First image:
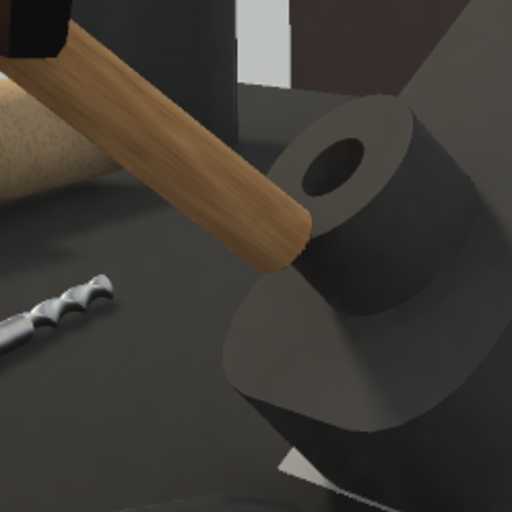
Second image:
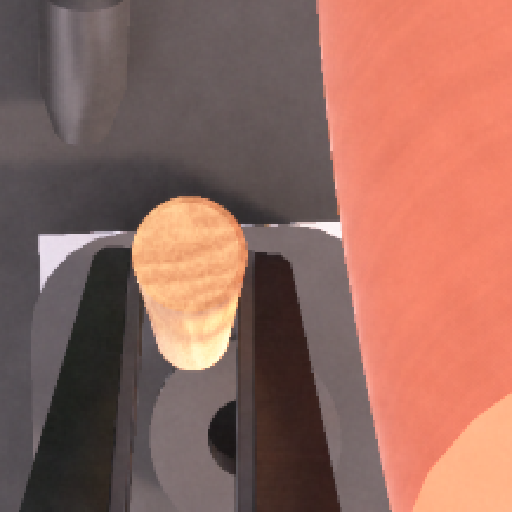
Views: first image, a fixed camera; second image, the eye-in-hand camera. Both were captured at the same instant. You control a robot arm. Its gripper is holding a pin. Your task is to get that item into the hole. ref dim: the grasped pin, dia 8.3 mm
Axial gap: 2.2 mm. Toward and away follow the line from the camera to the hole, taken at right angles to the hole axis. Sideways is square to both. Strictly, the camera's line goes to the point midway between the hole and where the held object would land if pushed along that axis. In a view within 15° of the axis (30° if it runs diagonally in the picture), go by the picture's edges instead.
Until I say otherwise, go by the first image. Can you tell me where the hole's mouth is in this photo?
(332, 167)

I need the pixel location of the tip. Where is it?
(286, 243)

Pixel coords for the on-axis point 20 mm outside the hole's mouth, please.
(224, 46)

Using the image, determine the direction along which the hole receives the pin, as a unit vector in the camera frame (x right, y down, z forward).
[0.55, 0.65, 0.52]

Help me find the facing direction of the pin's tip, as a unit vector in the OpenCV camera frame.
[0.63, 0.55, 0.55]

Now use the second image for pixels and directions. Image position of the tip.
(192, 332)

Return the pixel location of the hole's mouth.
(245, 437)

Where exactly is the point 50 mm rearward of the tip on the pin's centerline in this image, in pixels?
(190, 282)

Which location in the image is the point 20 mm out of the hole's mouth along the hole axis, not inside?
(250, 459)

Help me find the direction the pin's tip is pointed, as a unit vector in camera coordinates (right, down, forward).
[0.02, 0.32, 0.95]

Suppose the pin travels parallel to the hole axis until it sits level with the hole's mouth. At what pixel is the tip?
(192, 332)

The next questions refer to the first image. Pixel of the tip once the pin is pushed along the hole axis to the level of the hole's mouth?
(297, 256)

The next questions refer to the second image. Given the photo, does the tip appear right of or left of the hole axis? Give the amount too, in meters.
Left, 0.0059 m

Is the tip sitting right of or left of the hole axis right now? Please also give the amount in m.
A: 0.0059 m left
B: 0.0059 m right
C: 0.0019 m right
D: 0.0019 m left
A

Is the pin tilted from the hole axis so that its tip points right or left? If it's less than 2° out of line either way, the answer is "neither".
neither

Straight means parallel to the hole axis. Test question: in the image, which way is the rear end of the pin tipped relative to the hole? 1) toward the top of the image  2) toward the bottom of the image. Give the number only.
1

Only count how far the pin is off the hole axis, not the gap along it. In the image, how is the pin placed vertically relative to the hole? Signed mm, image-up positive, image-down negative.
+11.6 mm

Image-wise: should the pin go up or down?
Down
